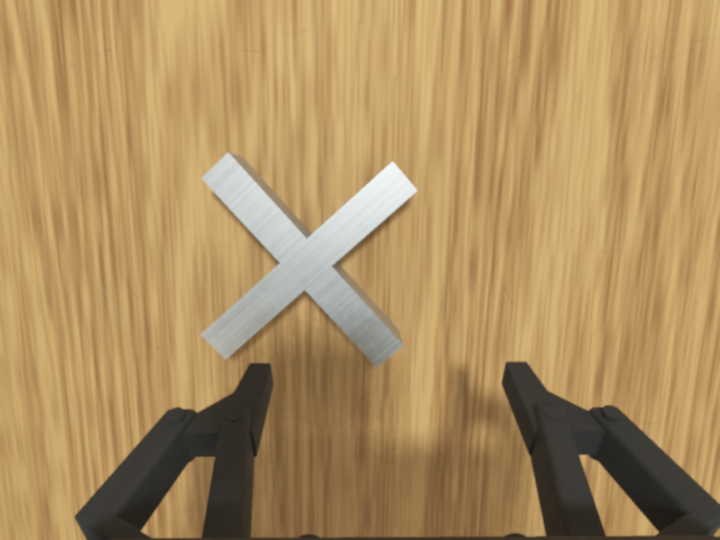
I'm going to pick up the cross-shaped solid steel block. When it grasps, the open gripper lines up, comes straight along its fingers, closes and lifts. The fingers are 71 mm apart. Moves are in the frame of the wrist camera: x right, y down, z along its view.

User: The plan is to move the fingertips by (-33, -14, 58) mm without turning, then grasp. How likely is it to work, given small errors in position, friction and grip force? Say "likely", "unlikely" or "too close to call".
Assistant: unlikely

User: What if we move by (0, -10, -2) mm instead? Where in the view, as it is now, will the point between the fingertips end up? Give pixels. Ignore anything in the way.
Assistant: (388, 342)

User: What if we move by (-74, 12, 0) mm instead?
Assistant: (146, 411)

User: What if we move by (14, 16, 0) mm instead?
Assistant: (432, 426)
